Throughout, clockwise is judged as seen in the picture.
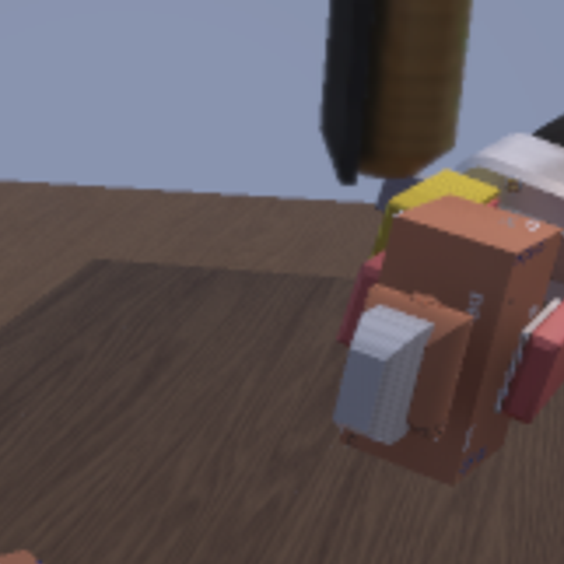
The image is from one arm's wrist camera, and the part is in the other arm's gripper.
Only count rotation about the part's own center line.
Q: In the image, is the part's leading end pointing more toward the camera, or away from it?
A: toward
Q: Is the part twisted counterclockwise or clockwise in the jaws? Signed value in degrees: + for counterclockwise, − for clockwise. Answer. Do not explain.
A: 5
